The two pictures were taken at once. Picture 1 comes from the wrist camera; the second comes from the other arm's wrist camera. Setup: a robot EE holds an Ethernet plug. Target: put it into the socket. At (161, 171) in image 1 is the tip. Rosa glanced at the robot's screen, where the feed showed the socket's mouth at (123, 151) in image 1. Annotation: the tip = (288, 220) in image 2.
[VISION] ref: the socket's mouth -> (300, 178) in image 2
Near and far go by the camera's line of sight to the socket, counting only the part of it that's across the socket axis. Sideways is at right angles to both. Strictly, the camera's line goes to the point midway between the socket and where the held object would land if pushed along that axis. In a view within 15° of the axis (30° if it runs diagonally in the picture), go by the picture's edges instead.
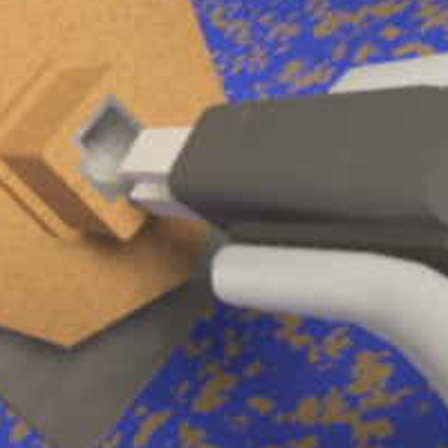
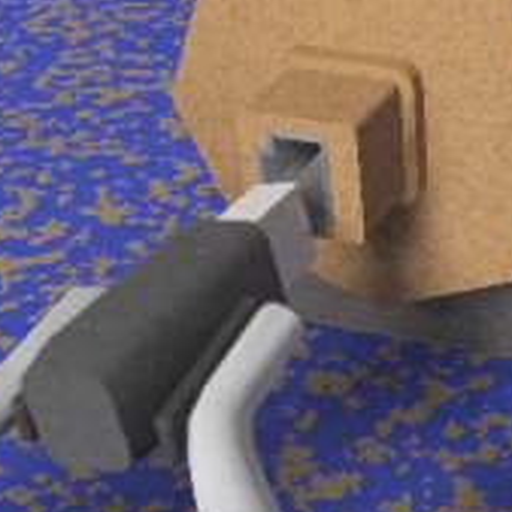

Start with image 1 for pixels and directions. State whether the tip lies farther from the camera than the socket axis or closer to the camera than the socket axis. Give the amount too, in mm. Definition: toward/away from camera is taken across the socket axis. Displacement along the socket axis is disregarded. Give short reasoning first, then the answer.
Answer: Image 1: tip at (161, 171), socket at (123, 151)
Image 2: tip at (288, 220), socket at (300, 178)
Let g be the gap along the axis, d the offset away from image 1's camera, and s the offset downward in image 1
s ≈ 2.7 mm
In image 1 it looks 5.3 mm out along the axis: 0.52 g + 0.85 d - 0.02 s = 5.3
In image 2 it looks 2.9 mm across the axis (right is positive): 0.99 d - 0.13 s = 2.9
Solving: g = 4.9 mm, d = 3.3 mm
Answer: Farther, 3.3 mm

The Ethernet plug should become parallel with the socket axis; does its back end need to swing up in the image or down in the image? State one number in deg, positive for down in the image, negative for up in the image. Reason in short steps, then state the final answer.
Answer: Tip at (161, 171)
30 mm back along its center line: (317, 176)
If it were straight, that would be at (326, 182)
The difference has a component of 5.7 px up in the image
At about 9.43 px/mm, that's 5.7 / 9.43 = 0.6 mm
Its back end leans asin(0.6 / 30) = 1° that way, so its tip points down in the image
Answer: 1

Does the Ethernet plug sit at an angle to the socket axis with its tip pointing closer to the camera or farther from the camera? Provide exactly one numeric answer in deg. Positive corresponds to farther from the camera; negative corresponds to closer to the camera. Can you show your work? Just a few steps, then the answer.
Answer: Tip at (161, 171)
30 mm back along its center line: (317, 176)
If it were straight, that would be at (326, 182)
The difference has a component of 8.9 px closer to the camera
At about 7.79 px/mm, that's 8.9 / 7.79 = 1.1 mm
Its back end leans asin(1.1 / 30) = 2° that way, so its tip points farther from the camera
Answer: 2

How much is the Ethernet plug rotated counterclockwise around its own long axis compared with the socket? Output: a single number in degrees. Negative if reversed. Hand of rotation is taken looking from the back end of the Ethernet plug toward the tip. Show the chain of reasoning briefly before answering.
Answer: Across its tip, its midline runs from (146, 199) to (176, 144)
Matched to the socket, that would run from (142, 195) to (181, 148)
So it's rolled about 11° counterclockwise
Answer: 11

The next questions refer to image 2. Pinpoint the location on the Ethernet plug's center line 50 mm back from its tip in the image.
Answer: (83, 414)

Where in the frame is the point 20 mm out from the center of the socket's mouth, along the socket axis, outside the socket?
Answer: (233, 246)

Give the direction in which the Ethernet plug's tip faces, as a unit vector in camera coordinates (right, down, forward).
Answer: [0.28, -0.48, 0.83]

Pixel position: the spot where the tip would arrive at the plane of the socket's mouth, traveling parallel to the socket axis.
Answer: (303, 204)

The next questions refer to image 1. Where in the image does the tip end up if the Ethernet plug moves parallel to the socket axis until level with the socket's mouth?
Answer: (141, 170)

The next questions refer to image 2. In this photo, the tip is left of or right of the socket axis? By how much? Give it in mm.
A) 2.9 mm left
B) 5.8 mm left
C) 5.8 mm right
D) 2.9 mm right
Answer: D

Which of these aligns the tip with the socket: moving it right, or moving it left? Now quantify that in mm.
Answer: Left, 2.9 mm
